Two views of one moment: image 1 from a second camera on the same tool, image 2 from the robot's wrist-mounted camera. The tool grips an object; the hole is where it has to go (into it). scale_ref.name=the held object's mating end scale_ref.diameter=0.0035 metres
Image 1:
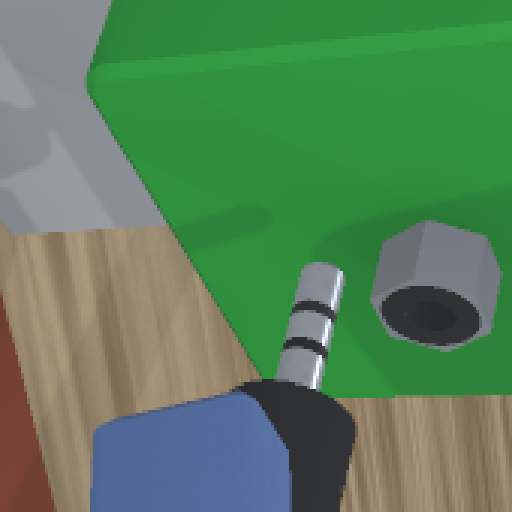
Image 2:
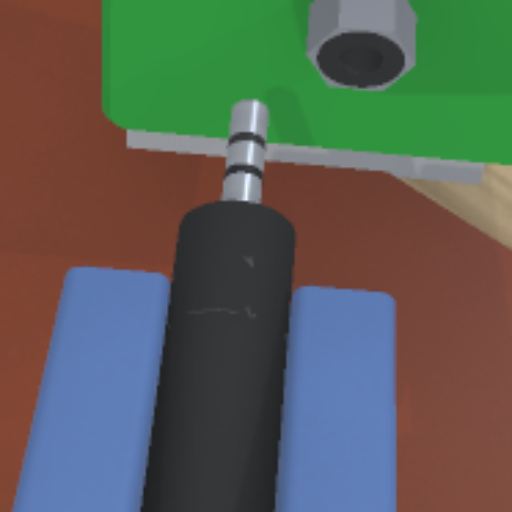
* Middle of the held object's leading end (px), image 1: (324, 270)
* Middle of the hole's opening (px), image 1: (430, 316)
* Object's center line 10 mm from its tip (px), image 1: (299, 375)
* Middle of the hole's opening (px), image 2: (360, 59)
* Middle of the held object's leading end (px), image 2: (251, 106)
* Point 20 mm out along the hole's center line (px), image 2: (351, 243)
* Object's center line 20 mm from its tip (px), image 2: (231, 293)
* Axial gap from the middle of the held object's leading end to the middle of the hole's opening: 2.5 mm
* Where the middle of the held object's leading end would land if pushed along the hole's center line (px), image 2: (253, 86)
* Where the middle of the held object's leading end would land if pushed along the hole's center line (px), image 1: (330, 246)

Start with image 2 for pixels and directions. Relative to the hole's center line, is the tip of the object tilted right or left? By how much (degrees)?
0°

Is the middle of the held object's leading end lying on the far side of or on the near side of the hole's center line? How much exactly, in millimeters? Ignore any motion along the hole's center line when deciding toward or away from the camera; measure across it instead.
Far side, 5.2 mm
